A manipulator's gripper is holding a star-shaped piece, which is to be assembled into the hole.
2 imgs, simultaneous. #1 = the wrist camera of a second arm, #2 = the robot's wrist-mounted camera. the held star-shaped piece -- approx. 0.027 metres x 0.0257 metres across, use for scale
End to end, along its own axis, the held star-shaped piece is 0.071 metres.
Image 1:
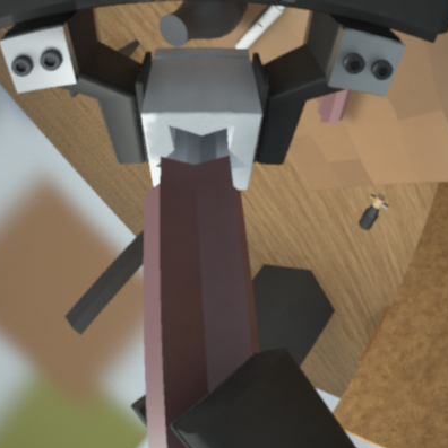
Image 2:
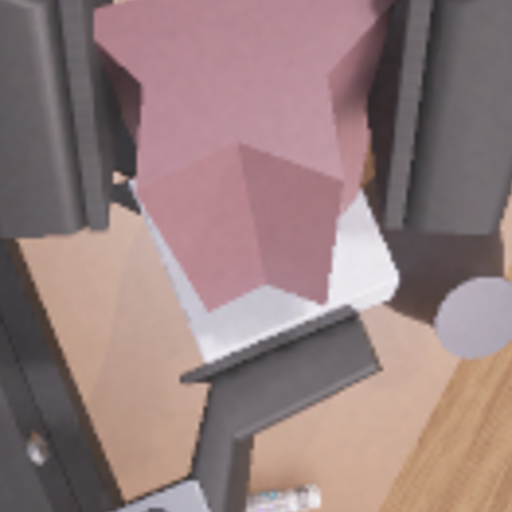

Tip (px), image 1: (193, 182)
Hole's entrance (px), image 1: (201, 155)
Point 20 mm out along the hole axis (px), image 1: (201, 212)
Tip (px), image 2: (263, 230)
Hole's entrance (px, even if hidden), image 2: (262, 227)
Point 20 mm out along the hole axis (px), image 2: (251, 206)
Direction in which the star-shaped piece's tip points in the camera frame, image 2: [0.03, -0.06, 1.00]
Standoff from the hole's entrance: 10 mm
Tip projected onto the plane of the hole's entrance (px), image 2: (268, 239)
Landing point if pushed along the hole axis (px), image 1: (193, 156)

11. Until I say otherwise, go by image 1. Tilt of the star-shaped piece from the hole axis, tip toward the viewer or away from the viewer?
Toward

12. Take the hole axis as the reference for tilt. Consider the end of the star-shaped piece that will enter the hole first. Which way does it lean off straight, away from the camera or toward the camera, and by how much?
Toward the camera, 3°

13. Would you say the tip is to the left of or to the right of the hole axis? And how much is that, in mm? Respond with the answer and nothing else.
Left, 2 mm

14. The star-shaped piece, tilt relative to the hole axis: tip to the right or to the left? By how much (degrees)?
Left, 3°

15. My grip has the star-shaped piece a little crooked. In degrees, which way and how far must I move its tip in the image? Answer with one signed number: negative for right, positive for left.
-3°

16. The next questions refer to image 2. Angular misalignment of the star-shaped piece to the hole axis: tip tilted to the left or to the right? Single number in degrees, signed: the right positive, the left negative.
-2
